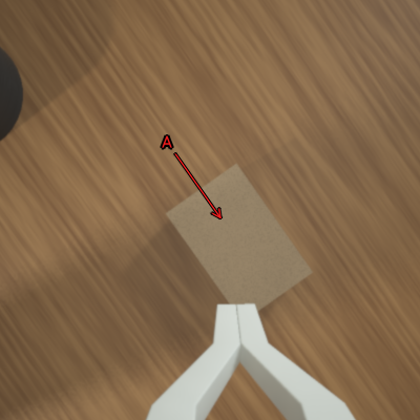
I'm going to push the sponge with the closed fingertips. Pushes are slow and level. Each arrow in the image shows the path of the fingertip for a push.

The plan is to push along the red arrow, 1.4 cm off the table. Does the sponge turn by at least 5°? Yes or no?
No
